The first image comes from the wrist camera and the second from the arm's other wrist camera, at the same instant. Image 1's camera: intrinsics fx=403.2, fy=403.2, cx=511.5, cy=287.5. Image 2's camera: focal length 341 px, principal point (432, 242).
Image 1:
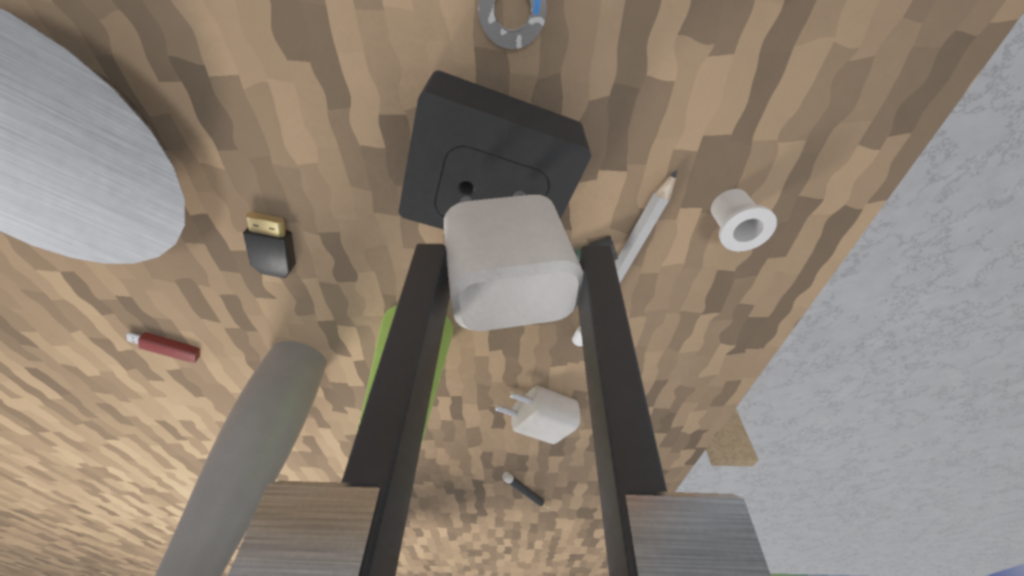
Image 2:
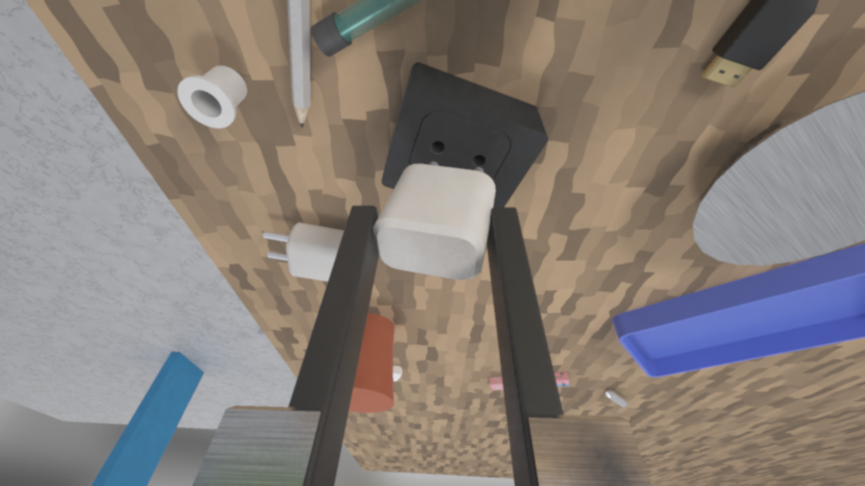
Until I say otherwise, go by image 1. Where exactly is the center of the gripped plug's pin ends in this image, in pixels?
(492, 198)
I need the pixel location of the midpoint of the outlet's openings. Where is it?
(491, 196)
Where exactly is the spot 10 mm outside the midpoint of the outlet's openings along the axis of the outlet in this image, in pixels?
(489, 210)
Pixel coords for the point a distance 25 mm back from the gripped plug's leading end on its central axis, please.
(503, 241)
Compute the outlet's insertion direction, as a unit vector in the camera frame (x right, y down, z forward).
[0.02, -0.68, 0.74]
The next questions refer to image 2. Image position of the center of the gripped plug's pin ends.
(456, 168)
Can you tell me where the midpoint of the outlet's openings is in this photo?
(458, 154)
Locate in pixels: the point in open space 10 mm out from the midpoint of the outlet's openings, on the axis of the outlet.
(459, 168)
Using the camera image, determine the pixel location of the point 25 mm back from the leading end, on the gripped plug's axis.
(443, 204)
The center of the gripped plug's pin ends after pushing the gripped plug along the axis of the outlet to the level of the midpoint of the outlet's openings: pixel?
(456, 159)
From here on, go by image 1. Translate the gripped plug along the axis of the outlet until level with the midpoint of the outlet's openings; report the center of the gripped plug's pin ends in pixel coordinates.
(493, 189)
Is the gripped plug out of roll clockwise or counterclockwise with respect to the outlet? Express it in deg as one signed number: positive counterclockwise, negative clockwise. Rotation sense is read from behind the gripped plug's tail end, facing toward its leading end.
19.3
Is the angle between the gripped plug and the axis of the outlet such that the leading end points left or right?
left
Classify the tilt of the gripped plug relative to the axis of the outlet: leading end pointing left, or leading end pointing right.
left
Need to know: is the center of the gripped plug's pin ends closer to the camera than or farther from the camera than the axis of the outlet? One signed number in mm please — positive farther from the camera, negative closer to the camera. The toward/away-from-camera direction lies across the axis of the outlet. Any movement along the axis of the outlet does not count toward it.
-2.8
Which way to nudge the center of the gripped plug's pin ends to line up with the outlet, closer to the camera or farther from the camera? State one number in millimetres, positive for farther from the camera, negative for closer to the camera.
2.8
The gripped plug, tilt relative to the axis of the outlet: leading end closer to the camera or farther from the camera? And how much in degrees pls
1.1° closer
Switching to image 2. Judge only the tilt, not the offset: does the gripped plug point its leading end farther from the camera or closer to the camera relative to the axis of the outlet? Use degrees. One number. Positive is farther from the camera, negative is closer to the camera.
3.2
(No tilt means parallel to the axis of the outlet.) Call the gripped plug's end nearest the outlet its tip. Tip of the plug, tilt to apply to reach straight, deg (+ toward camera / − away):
3.2°
